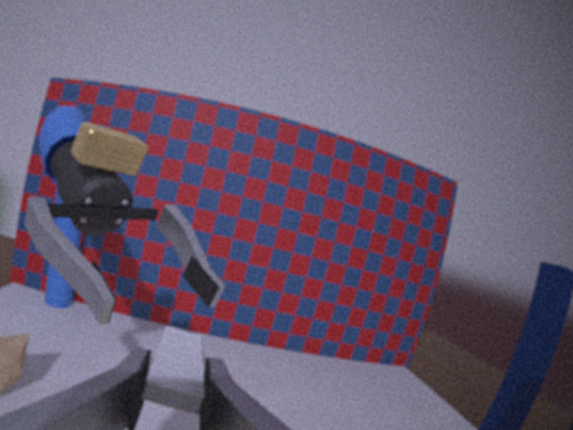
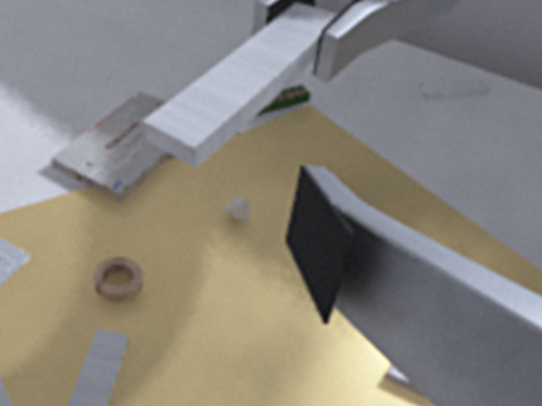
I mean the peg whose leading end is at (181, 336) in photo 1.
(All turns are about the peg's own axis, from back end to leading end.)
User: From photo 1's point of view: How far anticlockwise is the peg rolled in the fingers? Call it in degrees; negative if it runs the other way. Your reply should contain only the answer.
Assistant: -9.7

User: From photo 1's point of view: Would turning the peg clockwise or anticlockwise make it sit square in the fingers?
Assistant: anticlockwise
